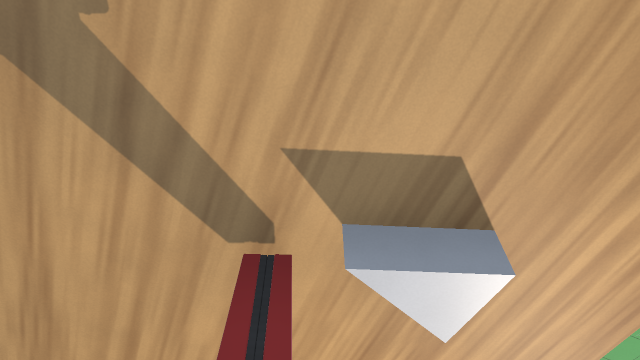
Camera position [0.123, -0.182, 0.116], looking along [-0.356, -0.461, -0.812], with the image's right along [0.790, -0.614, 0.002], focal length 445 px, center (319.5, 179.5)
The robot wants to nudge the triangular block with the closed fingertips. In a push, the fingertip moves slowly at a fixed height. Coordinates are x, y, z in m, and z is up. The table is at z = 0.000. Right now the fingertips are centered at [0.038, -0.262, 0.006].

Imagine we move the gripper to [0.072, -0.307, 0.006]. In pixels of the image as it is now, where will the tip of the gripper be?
[418, 291]

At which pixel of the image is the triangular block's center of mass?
[429, 274]

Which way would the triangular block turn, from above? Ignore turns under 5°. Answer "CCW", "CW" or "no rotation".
CCW

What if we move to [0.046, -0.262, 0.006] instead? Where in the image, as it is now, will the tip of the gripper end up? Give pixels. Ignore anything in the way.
[285, 253]

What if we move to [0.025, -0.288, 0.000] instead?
[288, 302]
